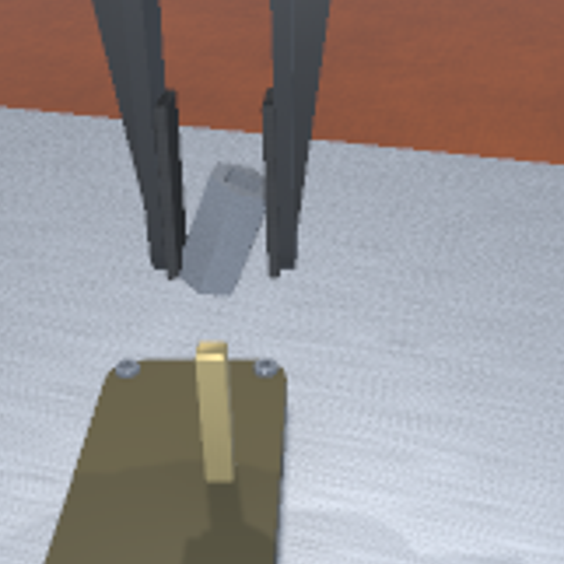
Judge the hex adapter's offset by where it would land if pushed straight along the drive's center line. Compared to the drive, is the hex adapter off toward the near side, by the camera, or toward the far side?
Toward the far side, 2.4 mm.

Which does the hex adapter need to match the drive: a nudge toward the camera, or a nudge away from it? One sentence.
It needs a nudge toward the camera.

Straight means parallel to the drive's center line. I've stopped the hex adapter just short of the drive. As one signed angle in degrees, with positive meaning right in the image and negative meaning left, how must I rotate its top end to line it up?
-21°

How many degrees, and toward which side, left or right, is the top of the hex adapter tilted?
21 degrees, right
